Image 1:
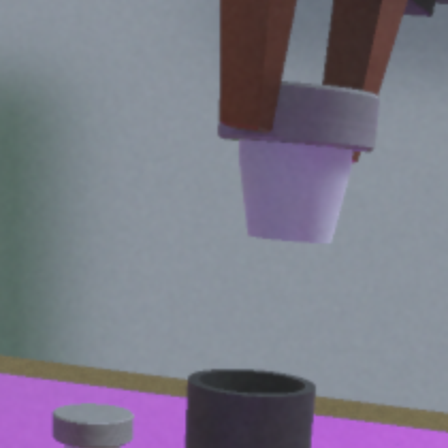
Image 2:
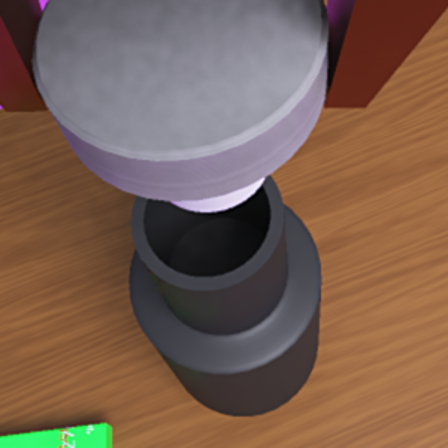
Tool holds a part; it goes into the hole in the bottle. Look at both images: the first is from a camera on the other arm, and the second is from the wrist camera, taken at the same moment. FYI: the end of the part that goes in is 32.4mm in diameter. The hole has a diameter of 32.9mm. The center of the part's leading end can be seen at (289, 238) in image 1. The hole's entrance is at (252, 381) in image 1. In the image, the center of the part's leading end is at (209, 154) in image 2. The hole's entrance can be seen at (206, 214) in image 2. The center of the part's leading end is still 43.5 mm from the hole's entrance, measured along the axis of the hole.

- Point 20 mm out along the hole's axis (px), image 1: (256, 316)
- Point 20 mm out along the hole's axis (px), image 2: (196, 180)
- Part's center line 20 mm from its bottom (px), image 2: (195, 100)
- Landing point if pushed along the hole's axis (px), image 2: (229, 236)
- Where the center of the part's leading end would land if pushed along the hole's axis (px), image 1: (279, 382)

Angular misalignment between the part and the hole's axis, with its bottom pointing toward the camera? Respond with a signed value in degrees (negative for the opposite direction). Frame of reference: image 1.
0

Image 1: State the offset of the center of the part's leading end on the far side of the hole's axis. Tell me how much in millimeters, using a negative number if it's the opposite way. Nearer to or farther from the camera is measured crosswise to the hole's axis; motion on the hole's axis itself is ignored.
1.7

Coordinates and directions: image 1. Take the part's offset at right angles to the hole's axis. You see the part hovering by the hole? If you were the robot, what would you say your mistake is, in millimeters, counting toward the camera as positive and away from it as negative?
-1.7 mm

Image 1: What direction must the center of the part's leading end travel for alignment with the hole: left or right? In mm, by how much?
Left, 8.3 mm

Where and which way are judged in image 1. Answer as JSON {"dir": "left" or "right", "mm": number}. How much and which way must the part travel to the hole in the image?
{"dir": "left", "mm": 8.3}

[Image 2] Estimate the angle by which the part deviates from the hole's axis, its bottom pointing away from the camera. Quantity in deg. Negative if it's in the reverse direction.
0

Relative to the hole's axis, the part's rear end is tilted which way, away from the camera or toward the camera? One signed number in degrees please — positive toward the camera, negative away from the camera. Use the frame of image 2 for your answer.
0
